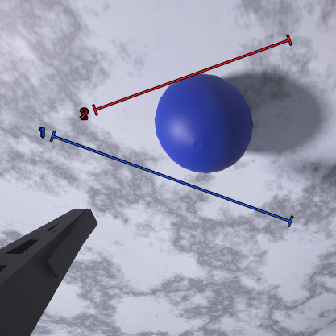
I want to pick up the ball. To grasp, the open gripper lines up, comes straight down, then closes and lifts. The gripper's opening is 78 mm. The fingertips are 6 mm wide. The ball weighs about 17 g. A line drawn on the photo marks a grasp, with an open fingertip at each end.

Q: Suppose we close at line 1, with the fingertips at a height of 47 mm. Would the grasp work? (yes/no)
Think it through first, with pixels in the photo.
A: Open fingertips: (52, 136) and (290, 221)
Way in: clear.
Between the pads: nothing. They close 11 mm short of it.
Answer: no
